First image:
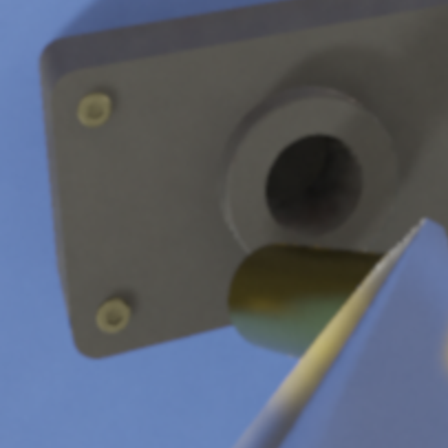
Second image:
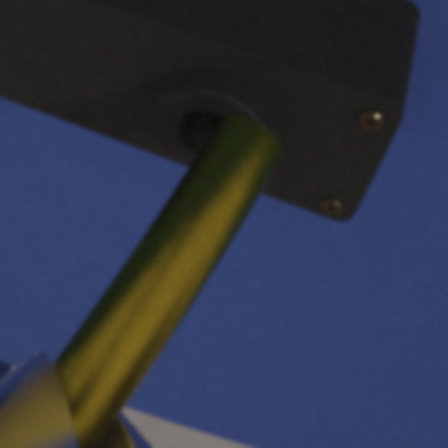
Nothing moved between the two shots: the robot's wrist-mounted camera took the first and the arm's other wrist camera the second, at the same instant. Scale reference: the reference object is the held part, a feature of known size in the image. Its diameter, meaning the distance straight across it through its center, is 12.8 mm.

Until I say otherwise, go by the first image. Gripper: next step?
Tilt the held part's back end 8 deg to the left and 13 deg toward the bottom of the picture, pivoting on its leading end. Shift the held part 7 mm to the right and 12 mm toward the top of the picture. Then push it straight in.
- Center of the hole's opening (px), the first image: x=314, y=185
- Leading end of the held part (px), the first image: x=275, y=295
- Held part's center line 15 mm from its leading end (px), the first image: x=316, y=303
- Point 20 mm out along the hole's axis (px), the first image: x=353, y=225
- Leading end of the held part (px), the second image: x=250, y=139
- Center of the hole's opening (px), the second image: x=210, y=137
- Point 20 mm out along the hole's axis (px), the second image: x=172, y=217
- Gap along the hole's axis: 7 mm
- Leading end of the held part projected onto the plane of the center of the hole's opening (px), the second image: x=260, y=113
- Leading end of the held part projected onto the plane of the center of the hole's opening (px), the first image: x=264, y=280
